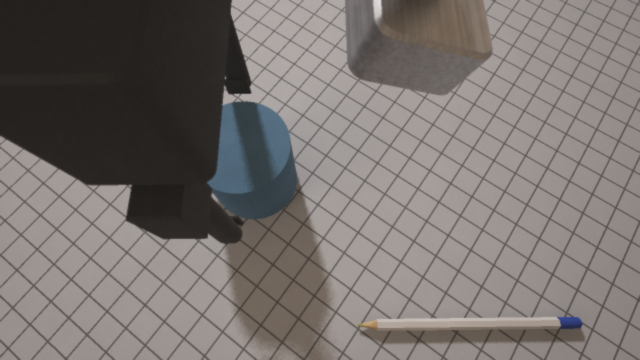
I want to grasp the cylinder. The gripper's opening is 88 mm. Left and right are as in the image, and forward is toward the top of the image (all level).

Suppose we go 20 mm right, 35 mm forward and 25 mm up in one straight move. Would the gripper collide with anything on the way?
No.
